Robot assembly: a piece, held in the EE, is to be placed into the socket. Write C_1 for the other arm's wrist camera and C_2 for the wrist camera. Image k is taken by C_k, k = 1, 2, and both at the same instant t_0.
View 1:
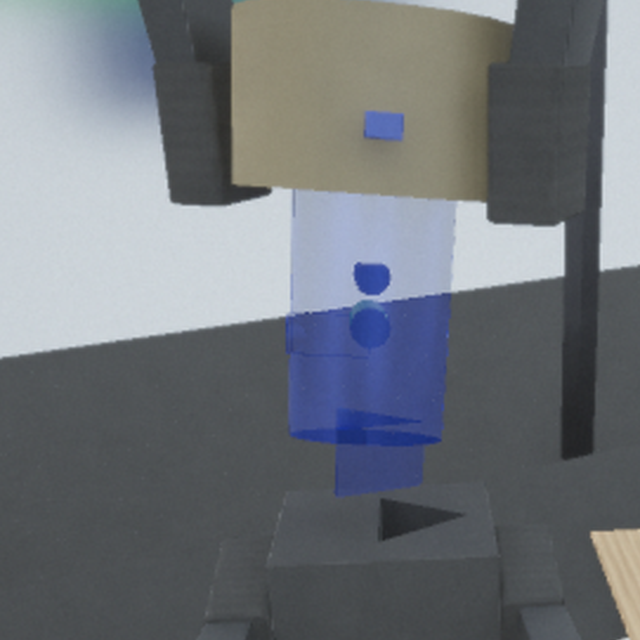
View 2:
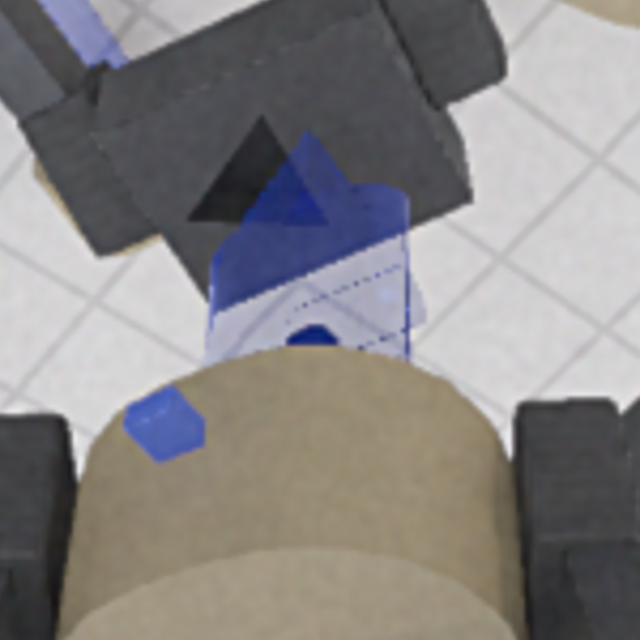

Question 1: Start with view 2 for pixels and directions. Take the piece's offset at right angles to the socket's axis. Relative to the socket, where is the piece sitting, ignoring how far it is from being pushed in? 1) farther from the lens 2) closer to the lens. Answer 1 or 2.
2
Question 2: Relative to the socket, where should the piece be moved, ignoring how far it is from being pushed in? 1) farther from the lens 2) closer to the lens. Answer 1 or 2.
1
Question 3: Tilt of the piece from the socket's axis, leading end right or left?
right
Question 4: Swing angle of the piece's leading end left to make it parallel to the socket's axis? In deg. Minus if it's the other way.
2
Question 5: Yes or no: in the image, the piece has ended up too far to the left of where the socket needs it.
No
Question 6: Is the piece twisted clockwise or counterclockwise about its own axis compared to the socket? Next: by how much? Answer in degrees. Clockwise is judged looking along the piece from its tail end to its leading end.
3 degrees counterclockwise
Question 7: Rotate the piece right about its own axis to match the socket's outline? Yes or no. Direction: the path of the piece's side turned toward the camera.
yes
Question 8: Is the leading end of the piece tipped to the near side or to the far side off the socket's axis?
near side
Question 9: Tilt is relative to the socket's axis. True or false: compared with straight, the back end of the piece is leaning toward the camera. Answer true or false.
false
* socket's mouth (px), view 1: (409, 517)
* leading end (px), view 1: (364, 484)
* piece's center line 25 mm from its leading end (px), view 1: (370, 333)
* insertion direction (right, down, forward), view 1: [0.03, 0.91, 0.42]
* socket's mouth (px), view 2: (259, 188)
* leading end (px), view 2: (310, 190)
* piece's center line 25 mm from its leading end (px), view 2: (304, 341)
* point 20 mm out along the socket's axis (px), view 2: (257, 281)
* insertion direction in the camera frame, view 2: [-0.08, -0.60, 0.80]
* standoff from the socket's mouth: 6.9 mm
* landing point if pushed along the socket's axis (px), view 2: (309, 160)
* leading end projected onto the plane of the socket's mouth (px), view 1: (367, 521)
